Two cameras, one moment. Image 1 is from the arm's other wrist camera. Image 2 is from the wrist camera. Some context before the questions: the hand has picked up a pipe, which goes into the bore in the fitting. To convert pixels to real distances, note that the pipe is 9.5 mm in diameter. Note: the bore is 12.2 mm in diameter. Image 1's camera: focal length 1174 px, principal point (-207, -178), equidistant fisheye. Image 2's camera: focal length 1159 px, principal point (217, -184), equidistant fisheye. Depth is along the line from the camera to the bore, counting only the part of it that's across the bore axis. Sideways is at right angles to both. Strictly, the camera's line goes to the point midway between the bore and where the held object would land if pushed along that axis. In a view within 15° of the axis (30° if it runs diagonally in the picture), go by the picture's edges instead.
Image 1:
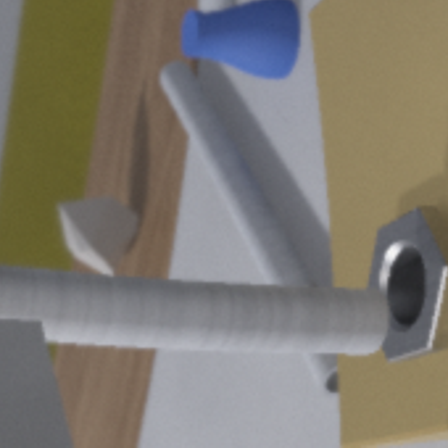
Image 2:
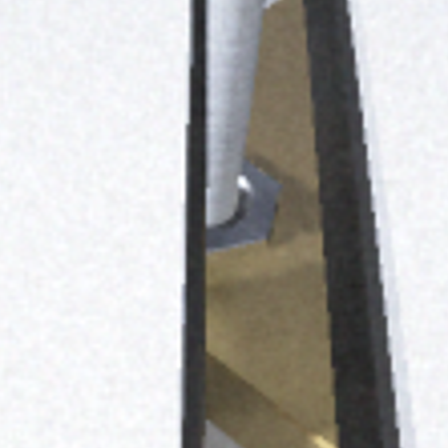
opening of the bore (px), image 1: (402, 286)
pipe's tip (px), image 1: (371, 321)
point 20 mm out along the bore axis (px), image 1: (285, 290)
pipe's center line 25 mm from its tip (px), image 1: (217, 316)
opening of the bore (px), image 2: (214, 199)
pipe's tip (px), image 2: (208, 202)
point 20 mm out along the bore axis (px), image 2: (214, 125)
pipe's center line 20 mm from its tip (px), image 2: (217, 125)
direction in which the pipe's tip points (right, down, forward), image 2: [-0.07, 0.83, 0.55]
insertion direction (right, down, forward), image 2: [0.00, 0.84, 0.55]
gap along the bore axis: 8.2 mm
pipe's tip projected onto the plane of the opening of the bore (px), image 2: (208, 231)
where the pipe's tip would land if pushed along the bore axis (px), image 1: (418, 318)

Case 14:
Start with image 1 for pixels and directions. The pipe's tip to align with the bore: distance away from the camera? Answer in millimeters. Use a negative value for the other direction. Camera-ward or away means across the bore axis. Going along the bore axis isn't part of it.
5.1

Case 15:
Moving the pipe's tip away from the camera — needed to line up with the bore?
yes

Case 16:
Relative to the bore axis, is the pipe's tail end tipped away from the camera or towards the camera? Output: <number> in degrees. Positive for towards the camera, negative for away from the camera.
3

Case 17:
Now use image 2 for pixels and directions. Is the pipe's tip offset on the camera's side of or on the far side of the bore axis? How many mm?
7.1 mm to the camera's side

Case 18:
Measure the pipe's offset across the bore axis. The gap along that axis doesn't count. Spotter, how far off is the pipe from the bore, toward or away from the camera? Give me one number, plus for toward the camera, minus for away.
+7.1 mm
